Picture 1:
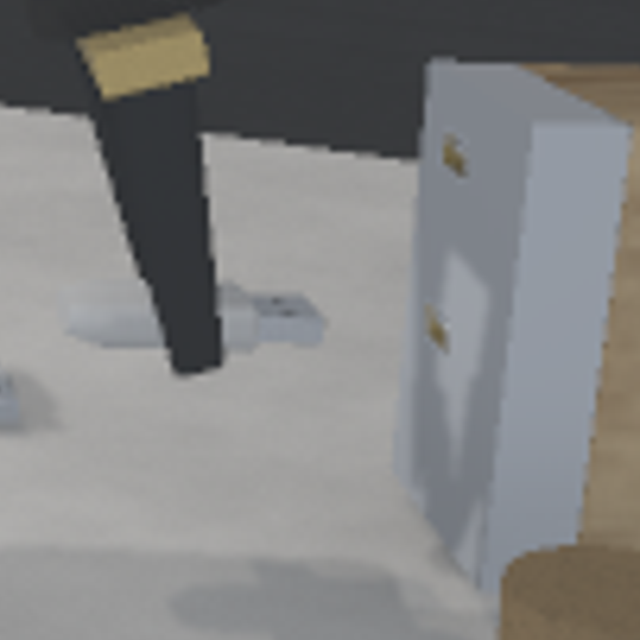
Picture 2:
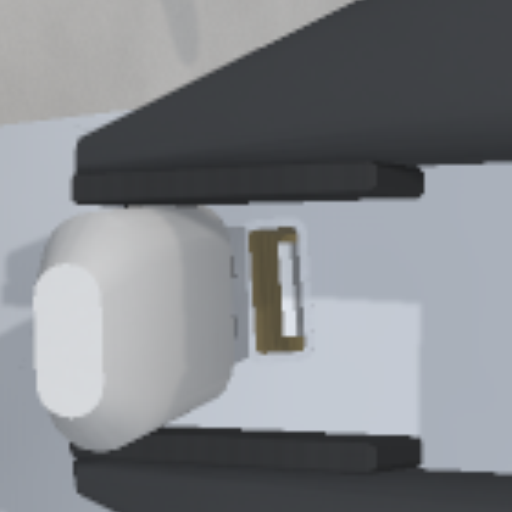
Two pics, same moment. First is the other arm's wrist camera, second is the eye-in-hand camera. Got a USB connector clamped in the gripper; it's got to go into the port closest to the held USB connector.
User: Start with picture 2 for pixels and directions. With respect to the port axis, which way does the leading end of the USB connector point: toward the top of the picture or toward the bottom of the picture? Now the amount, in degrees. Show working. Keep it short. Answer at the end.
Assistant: Leading end at [224, 292]
30 mm back along its center line: [123, 323]
If it were straight, that would be at [103, 287]
The difference has a component of 35.5 px toward the bottom of the picture
At about 13.16 px/mm, that's 35.5 / 13.16 = 2.7 mm
Its back end leans asin(2.7 / 30) = 5° that way, so its leading end points toward the top of the picture
So: up, 5 degrees

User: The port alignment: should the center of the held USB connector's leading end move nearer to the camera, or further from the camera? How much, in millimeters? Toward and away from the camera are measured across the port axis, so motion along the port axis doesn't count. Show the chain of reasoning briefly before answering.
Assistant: Picture 2: leading end at [224, 292], port at [276, 290]
Picture 1: leading end at [313, 319], port at [437, 328]
Let g be the gap along the axis, d the offset away from picture 2's camera, and s the offset downward in picture 2
s ≈ 0.4 mm
In picture 2 it looks 4.7 mm out along the axis: 0.28 g + 0.96 d = 4.7
In picture 1 it looks 20.7 mm out along the axis: 0.96 g + 0.11 d - 0.26 s = 20.7
Solving: g = 21.8 mm, d = -1.5 mm
So: further, 1.5 mm

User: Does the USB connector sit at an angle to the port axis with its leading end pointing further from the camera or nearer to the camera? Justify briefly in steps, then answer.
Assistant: If it were straight, the USB connector would be seen about 18° from end-on
It's seen about 15° from end-on
Its back end leans 18 - 15 = 3° nearer to the camera, so its leading end points further from the camera
So: further

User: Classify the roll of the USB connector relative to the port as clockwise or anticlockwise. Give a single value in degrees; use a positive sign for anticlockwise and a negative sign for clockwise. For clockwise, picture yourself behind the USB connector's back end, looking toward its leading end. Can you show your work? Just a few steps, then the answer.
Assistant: Across its leading end, its midline runs from [222, 226] to [225, 358]
Matched to the port, that would run from [218, 226] to [230, 358]
So it's rolled about 4° clockwise
So: -4

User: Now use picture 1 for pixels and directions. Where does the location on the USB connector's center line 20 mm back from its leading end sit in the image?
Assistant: [198, 315]

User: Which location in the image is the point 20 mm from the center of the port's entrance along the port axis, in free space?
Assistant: [323, 327]

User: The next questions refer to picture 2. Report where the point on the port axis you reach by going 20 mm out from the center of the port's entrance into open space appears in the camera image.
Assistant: [215, 287]

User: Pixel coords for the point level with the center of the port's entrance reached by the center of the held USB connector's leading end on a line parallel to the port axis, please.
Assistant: [290, 295]

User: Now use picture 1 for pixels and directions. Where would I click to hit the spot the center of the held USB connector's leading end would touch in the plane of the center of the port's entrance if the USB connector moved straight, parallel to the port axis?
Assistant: [439, 321]

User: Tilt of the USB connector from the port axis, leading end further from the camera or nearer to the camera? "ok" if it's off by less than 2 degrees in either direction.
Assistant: further

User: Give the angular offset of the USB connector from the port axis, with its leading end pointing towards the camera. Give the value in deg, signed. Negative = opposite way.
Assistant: -6
